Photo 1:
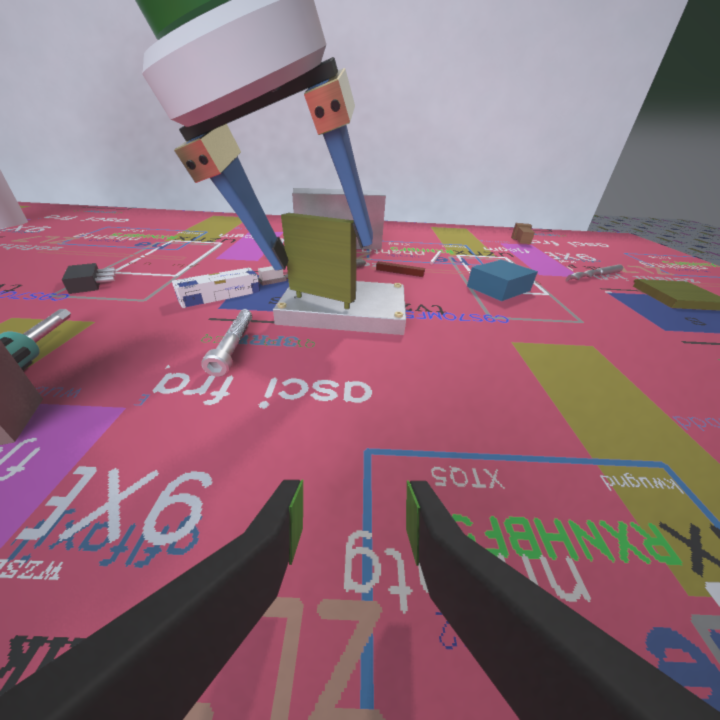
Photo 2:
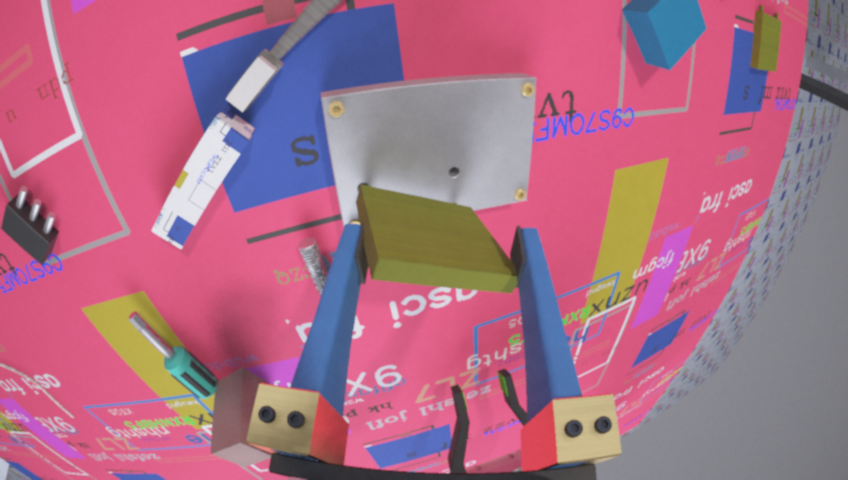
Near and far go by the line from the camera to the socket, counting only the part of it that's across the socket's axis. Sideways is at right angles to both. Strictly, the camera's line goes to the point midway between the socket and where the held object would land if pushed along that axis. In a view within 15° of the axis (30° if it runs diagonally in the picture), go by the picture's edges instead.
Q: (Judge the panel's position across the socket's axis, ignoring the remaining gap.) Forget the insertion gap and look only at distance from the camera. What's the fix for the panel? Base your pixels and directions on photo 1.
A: Move it away from the camera.
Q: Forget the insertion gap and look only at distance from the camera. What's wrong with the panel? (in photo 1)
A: Too close to the camera.
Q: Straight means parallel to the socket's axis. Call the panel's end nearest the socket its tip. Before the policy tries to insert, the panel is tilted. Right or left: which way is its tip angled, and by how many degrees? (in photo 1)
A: Right, 2 degrees
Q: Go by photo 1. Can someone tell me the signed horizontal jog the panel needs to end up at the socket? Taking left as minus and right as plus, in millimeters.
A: +1.3 mm
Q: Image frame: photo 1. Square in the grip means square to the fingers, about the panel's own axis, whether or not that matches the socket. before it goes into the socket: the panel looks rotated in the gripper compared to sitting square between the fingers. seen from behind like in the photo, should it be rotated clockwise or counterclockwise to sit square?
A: counterclockwise
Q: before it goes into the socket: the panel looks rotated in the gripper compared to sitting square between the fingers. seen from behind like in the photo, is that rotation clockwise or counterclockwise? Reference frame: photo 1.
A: clockwise
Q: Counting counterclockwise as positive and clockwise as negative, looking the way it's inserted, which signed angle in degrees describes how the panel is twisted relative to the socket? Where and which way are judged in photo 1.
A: -22°
